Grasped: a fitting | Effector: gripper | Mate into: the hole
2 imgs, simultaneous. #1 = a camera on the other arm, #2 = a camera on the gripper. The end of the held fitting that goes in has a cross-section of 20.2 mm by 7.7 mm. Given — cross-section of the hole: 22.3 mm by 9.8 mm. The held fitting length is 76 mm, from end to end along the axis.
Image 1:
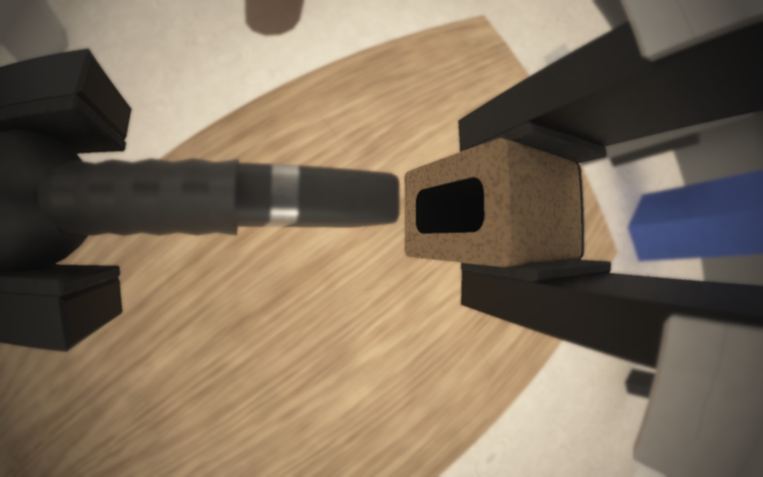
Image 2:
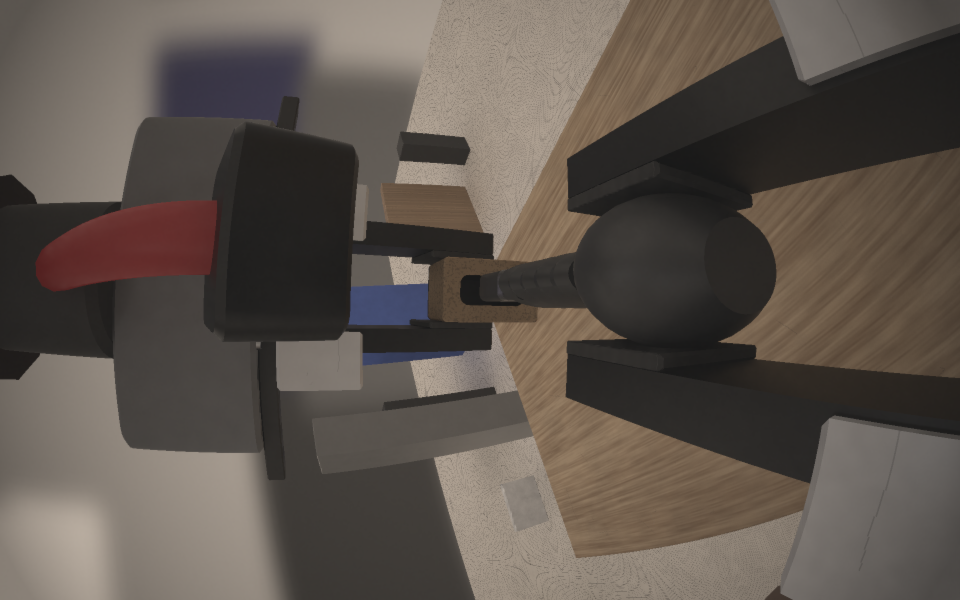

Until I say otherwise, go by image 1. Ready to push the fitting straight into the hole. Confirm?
Yes. It's lined up and straight, so push it straight in.

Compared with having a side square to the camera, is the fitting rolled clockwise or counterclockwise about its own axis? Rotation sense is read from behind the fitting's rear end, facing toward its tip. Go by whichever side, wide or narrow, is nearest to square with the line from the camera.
Counterclockwise
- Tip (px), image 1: (373, 204)
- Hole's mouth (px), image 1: (445, 208)
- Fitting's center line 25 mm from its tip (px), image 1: (222, 199)
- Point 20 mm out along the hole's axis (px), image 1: (347, 202)
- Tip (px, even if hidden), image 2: (511, 288)
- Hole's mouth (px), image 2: (493, 290)
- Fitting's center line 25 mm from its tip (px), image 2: (554, 284)
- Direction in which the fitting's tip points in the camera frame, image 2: [-0.32, 0.01, 0.95]
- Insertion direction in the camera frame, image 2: [-0.32, 0.01, 0.95]
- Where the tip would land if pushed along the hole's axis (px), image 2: (493, 290)
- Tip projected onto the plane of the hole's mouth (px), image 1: (445, 208)
